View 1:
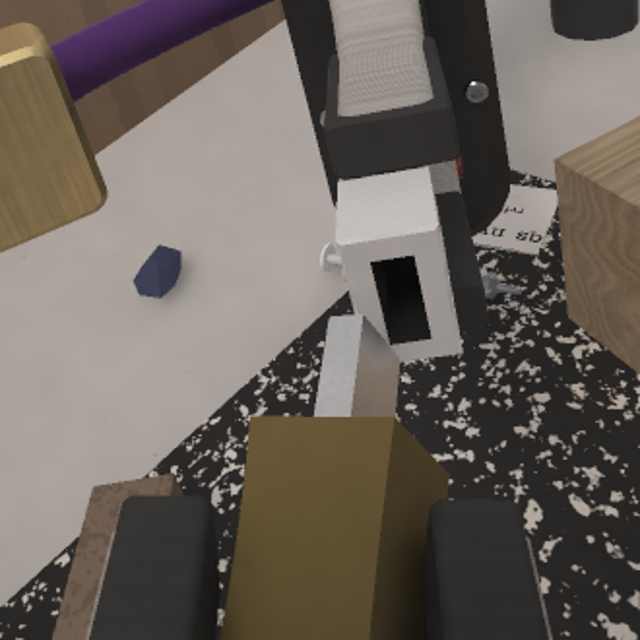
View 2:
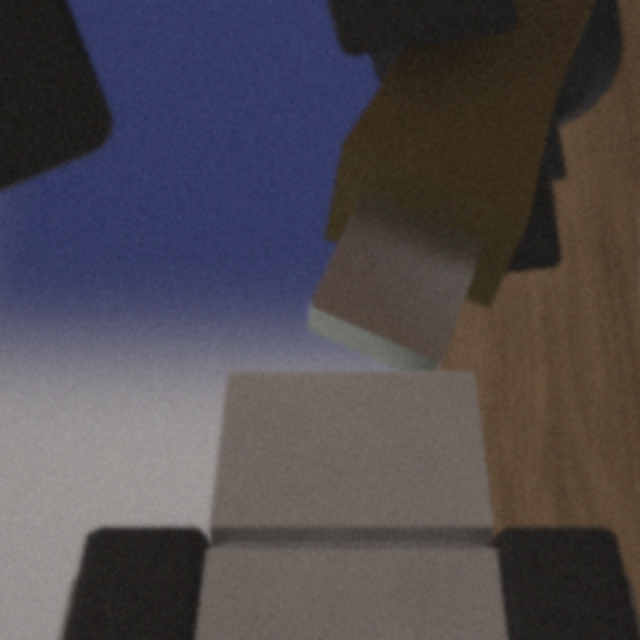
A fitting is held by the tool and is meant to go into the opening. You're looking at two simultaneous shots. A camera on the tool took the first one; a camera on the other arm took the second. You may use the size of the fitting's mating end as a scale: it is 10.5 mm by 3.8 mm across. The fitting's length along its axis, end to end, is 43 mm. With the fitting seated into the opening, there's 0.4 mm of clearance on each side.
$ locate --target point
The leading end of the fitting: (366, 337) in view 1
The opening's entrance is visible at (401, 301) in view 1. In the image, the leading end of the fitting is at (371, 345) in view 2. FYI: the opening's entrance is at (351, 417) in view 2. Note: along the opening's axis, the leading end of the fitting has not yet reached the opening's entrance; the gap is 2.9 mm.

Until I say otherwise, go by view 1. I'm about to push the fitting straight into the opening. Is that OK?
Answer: Not yet. Tilt the fitting's rear end 9° to the right and 24° nearer to the camera, pivoting on its tip. Roll it 10° clockwise, as seen from its rear end. Shift the fitting 4.0 mm to the right and 2.1 mm nearer to the camera. Then slide it straight in.

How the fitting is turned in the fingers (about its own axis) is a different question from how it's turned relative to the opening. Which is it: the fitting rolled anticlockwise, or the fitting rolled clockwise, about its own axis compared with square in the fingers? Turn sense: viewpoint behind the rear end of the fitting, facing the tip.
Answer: Anticlockwise
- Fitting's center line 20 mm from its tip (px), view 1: (339, 556)
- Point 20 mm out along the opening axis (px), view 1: (415, 463)
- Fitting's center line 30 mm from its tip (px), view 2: (485, 67)
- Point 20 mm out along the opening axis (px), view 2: (351, 226)
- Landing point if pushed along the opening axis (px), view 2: (372, 378)
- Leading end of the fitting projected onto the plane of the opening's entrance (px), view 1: (365, 317)

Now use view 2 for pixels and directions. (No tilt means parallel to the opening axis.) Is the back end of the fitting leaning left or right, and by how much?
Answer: Right, 22°

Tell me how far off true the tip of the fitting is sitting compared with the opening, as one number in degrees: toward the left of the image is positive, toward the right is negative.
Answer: 22°
